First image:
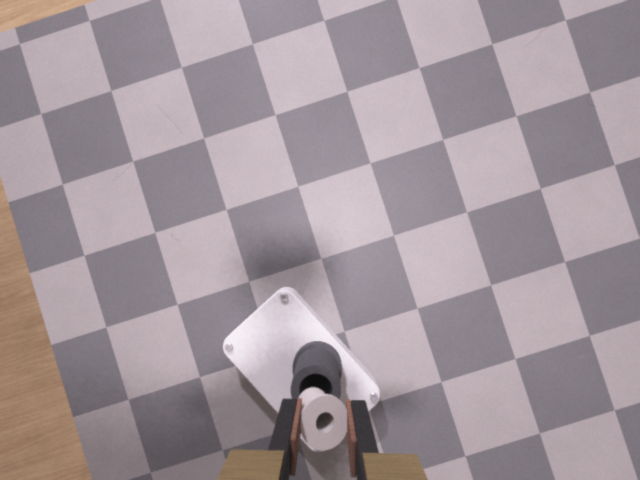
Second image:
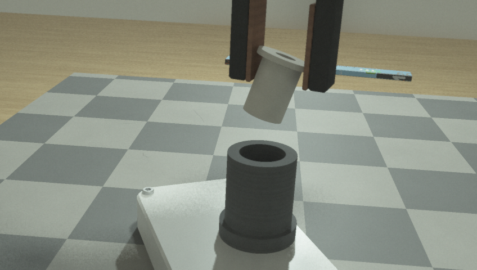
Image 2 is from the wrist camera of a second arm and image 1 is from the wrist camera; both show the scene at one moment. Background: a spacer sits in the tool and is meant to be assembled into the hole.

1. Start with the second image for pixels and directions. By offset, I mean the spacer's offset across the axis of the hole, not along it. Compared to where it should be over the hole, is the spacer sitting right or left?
left
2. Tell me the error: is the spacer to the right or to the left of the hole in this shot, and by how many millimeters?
To the left, 1.0 millimeters
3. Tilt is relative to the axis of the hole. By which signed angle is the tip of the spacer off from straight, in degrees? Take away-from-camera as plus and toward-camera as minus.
-4°
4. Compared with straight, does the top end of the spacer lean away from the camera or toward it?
away
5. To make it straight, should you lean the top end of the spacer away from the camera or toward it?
toward
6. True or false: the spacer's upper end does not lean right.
false
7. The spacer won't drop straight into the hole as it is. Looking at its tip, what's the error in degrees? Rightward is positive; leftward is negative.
-18°
